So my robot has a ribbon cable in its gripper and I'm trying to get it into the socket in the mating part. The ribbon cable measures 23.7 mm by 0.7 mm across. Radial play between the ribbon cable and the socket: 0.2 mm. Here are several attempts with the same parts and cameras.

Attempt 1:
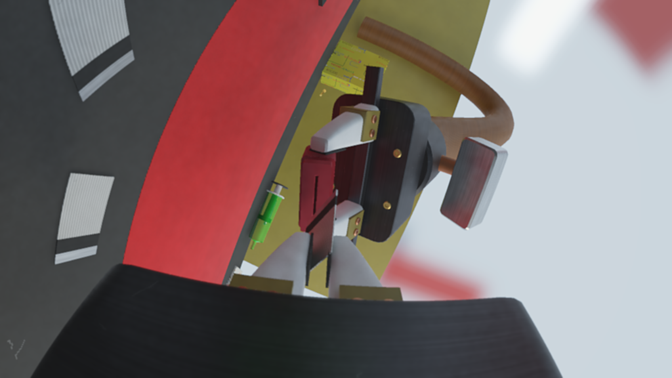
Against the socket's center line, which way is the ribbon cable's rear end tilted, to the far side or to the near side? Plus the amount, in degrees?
Far side, 12 degrees
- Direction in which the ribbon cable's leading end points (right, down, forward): [0.06, -0.60, 0.80]

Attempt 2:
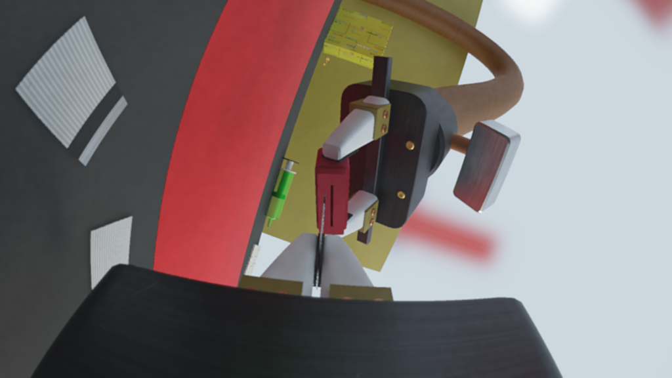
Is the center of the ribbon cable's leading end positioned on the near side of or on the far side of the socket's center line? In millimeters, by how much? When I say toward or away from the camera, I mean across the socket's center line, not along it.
Far side, 0.3 mm
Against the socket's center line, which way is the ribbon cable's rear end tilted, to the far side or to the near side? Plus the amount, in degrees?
Near side, 8 degrees
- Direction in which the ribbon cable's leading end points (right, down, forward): [0.02, -0.43, 0.90]

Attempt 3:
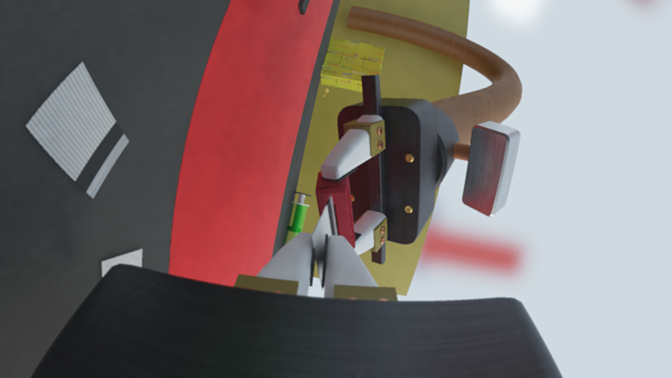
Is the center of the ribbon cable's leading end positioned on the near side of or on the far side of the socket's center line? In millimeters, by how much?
Near side, 6.2 mm
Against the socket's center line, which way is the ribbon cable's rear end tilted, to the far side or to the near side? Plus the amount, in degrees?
Near side, 5 degrees
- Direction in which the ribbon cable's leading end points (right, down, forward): [0.18, -0.38, 0.91]

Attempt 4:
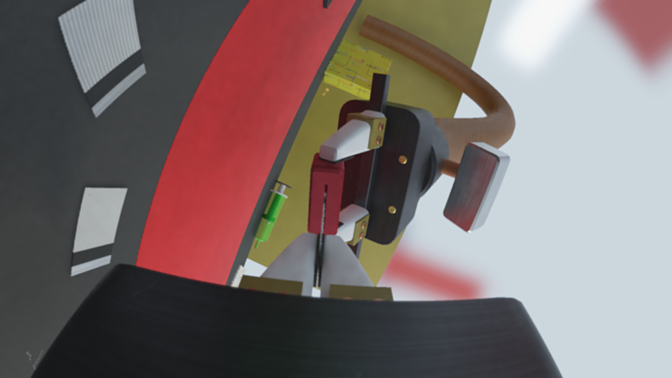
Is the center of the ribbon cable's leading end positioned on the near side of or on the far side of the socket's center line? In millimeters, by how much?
0.0 mm
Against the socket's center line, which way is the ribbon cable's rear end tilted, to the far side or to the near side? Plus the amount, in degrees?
0 degrees
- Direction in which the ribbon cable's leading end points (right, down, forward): [0.02, -0.43, 0.90]

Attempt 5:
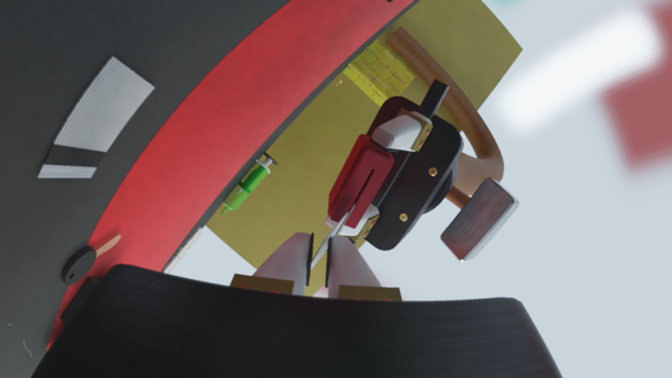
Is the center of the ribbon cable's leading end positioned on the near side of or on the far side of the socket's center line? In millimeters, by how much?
Far side, 14.2 mm
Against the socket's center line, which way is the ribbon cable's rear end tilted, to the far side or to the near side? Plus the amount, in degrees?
Near side, 9 degrees
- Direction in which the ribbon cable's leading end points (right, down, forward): [0.35, -0.29, 0.89]

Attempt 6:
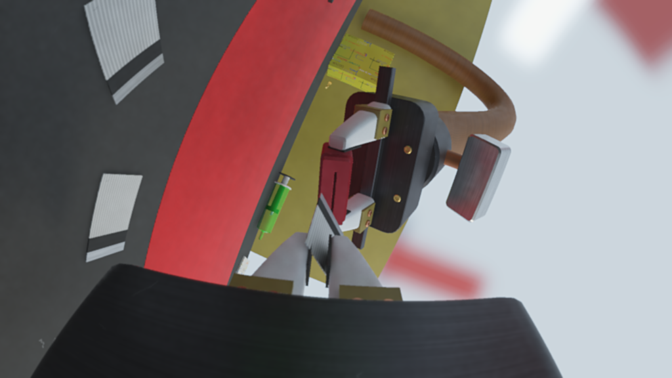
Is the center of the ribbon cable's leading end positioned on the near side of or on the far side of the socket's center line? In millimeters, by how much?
Far side, 2.2 mm
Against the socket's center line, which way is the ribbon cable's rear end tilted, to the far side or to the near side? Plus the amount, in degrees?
Far side, 1 degree
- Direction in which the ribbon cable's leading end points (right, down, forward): [0.11, -0.47, 0.88]

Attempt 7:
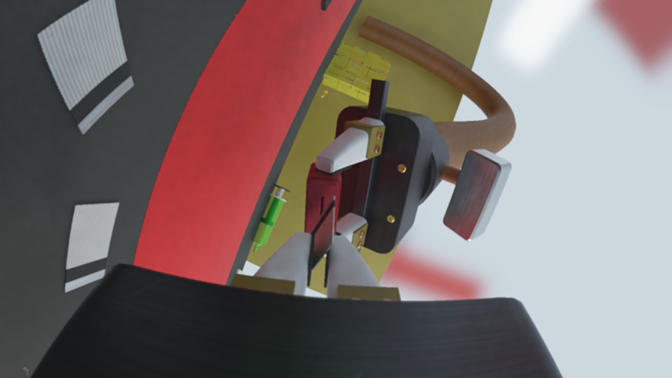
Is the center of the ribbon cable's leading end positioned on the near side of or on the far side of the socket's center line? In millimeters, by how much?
Near side, 3.6 mm
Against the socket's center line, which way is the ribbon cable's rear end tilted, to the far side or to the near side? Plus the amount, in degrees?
0 degrees
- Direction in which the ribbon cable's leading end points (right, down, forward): [0.02, -0.43, 0.90]

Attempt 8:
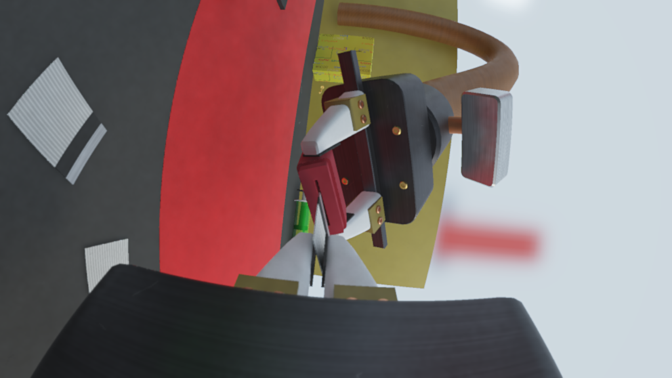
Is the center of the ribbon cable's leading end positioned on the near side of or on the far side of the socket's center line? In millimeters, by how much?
Far side, 4.1 mm
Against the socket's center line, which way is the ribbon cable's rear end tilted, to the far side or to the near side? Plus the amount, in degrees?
0 degrees
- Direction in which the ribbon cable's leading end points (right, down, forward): [0.01, -0.45, 0.89]
